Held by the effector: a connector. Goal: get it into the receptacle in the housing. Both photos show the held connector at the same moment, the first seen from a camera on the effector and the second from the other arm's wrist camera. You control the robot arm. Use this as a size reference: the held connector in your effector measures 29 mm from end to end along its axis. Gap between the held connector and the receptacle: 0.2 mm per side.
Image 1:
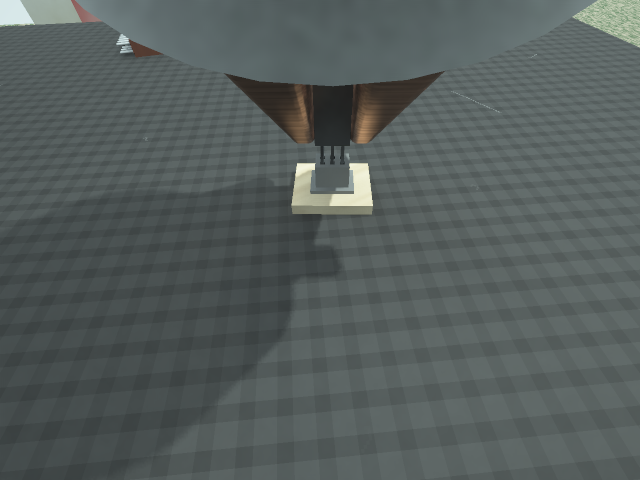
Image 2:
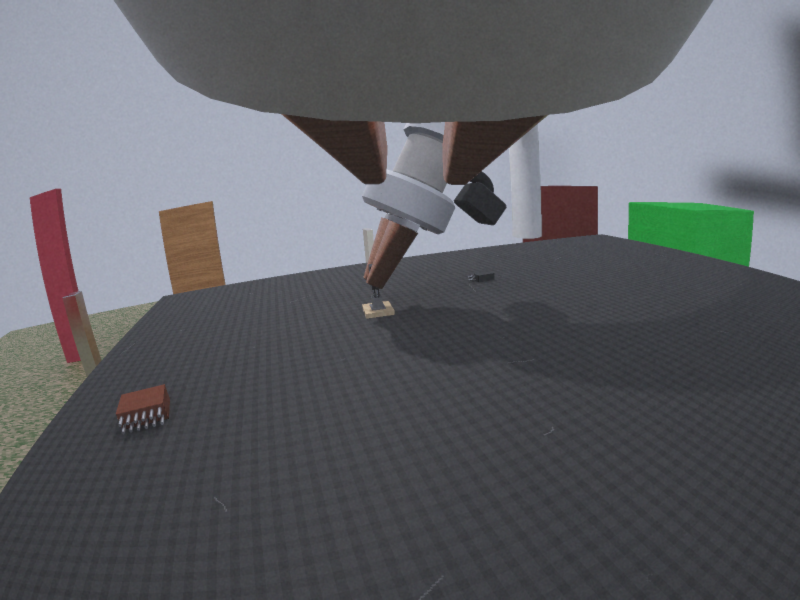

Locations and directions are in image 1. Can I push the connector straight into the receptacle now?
Yes. It's lined up and straight, so push it straight in.
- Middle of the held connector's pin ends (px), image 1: [332, 159]
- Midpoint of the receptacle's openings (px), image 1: [332, 160]
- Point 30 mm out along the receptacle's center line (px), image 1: [333, 69]
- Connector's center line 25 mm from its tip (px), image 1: [332, 87]
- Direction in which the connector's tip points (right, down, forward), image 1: [0.02, 0.66, 0.76]
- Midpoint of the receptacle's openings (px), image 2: [376, 296]
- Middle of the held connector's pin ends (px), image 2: [376, 296]
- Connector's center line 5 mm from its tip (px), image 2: [376, 290]
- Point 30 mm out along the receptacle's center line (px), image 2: [373, 263]
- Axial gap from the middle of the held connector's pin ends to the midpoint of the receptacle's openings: 0.02 cm
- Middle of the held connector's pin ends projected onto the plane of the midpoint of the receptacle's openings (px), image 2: [376, 296]
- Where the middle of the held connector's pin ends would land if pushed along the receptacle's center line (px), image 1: [332, 160]
